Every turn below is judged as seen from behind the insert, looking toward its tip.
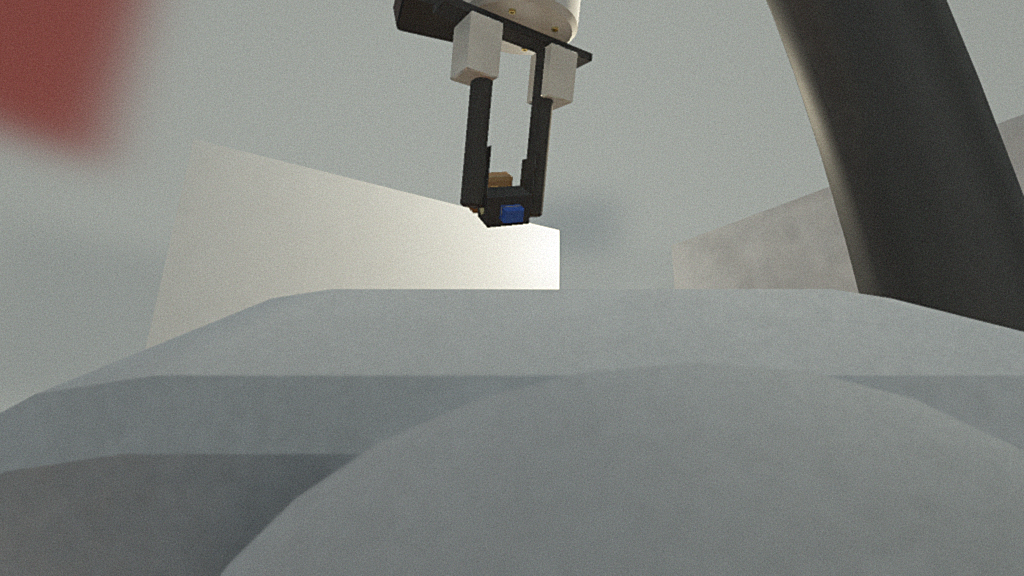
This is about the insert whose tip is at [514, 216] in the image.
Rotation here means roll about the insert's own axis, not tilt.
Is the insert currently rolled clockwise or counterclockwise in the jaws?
clockwise

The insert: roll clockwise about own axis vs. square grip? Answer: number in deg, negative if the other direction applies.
+14
